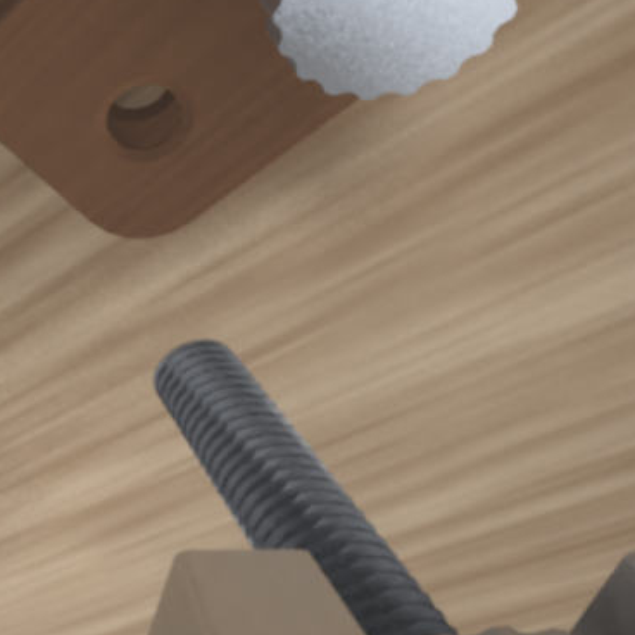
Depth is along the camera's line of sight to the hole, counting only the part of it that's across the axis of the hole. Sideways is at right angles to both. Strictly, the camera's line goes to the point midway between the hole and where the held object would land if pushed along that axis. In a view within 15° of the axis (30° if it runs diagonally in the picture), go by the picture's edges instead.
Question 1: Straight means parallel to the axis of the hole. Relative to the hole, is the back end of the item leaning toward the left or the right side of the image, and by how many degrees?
Toward the right side, 15 degrees
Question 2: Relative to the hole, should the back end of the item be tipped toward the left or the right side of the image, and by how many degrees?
Toward the left side, 15 degrees
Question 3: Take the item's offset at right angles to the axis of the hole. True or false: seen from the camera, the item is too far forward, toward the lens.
False
